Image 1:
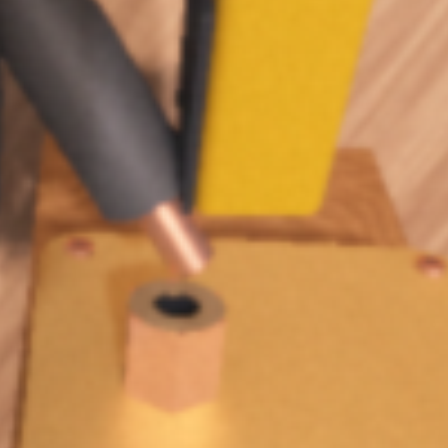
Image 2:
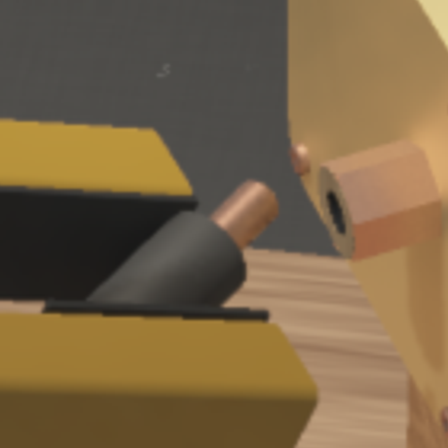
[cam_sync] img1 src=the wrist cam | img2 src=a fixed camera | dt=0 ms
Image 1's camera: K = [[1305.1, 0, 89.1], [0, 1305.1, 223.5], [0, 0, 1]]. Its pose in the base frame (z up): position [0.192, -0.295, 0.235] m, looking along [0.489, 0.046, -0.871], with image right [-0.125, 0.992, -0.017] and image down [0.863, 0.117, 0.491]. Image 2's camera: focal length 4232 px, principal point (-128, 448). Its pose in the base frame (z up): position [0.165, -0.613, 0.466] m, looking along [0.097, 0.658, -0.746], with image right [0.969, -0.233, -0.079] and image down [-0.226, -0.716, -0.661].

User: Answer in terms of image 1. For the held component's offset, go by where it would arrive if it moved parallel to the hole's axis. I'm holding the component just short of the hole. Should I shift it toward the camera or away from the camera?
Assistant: I should shift it away from the camera.
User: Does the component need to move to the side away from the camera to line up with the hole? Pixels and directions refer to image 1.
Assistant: Yes
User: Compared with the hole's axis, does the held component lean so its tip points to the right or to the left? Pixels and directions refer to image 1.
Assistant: Right
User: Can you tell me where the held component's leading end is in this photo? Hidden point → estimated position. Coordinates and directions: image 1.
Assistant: (195, 265)
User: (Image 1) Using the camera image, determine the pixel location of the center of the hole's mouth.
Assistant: (177, 305)
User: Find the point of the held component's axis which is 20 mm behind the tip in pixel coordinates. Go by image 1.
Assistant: (106, 120)
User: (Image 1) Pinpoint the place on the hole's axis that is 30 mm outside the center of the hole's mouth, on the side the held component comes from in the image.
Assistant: (200, 66)
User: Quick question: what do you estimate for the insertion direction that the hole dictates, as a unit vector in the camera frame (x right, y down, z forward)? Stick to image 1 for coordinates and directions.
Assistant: [-0.05, 0.87, 0.49]
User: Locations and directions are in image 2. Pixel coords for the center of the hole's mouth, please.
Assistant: (336, 212)
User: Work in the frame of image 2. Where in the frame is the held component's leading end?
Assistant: (263, 196)
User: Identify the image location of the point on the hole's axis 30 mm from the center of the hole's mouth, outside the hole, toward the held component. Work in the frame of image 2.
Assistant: (97, 282)
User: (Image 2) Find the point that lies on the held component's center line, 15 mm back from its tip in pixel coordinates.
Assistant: (186, 271)
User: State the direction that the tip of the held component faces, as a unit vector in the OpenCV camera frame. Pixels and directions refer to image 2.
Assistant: [0.64, -0.61, 0.48]
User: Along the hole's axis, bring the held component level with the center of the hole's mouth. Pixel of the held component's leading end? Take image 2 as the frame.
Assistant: (333, 176)
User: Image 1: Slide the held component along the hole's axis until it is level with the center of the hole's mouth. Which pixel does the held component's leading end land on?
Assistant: (188, 330)
